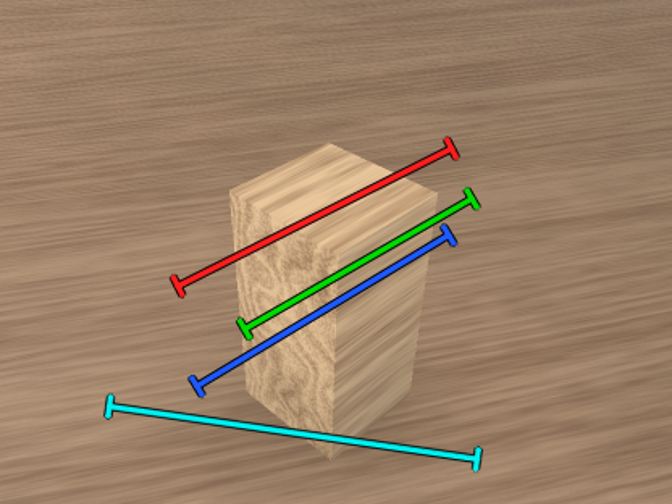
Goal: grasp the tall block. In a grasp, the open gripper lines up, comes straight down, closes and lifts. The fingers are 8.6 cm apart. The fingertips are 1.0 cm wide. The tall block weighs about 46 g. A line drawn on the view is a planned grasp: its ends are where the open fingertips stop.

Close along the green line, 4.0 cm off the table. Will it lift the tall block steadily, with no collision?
Yes.
